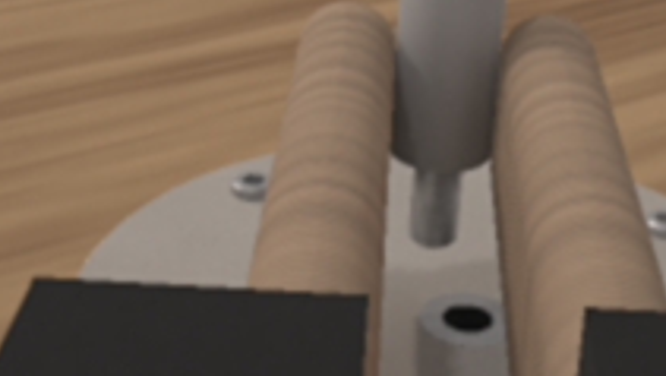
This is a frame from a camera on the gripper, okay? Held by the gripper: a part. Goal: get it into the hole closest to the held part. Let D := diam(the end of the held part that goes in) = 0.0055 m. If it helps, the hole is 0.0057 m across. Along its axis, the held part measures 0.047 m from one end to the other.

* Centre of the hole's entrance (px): [467, 318]
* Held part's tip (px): [432, 240]
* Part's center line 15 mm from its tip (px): [442, 115]
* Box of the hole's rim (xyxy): [441, 304, 493, 333]
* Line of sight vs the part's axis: 61°
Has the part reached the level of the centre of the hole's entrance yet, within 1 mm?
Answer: No
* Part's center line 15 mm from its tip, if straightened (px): [444, 115]
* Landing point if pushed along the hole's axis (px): [427, 296]
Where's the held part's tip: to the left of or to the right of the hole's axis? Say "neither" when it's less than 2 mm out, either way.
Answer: Left
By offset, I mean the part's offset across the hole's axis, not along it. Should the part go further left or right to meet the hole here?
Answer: right
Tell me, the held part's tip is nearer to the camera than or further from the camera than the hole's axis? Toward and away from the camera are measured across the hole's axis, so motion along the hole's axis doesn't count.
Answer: Further
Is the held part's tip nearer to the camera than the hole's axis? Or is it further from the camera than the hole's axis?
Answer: Further
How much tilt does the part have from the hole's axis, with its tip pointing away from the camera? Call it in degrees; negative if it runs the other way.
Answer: 0
